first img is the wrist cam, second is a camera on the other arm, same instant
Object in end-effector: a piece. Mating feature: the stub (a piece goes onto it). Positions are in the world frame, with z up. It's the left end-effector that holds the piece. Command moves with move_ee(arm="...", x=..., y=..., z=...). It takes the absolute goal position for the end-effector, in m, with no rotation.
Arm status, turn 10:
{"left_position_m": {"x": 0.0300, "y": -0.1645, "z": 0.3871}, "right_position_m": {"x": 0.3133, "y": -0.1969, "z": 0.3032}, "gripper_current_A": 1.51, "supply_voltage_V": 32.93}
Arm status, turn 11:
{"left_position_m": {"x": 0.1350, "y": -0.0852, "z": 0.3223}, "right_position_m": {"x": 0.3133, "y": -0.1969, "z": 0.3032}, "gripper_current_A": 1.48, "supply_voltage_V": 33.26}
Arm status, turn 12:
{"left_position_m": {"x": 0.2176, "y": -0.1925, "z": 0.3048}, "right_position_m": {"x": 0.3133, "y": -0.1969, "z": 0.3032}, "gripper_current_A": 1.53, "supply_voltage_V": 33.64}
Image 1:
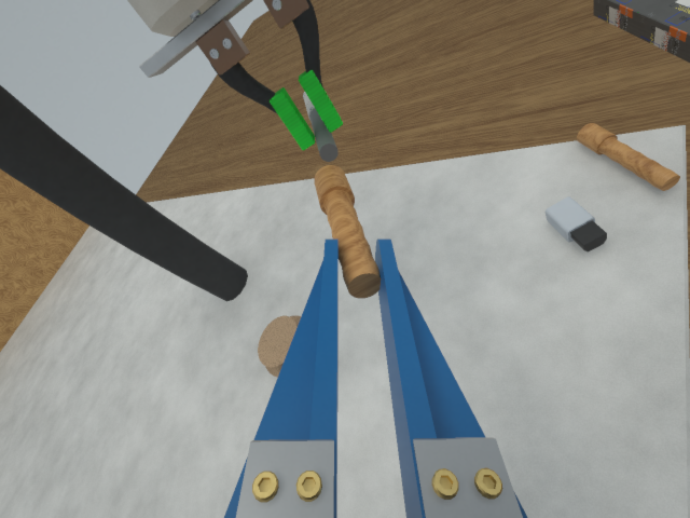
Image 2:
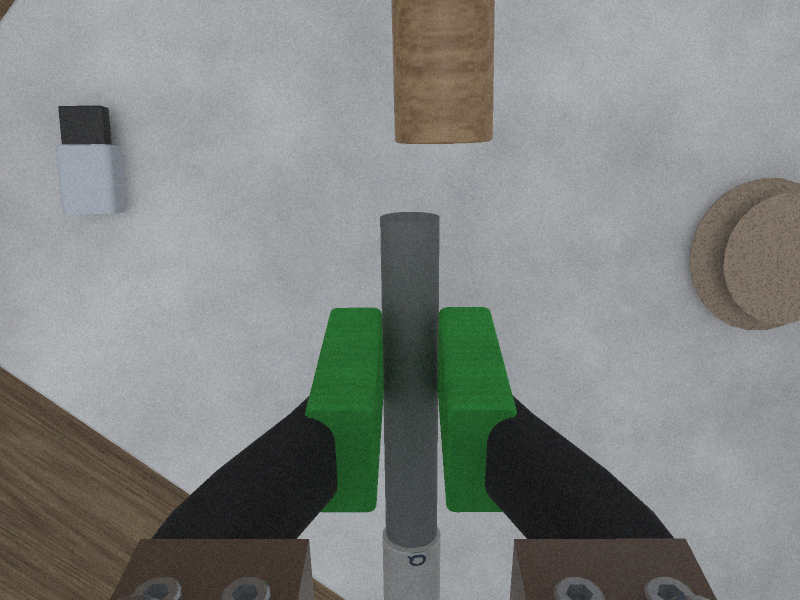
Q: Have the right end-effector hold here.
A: move_ee(arm="right", x=0.3133, y=-0.1969, z=0.3032)
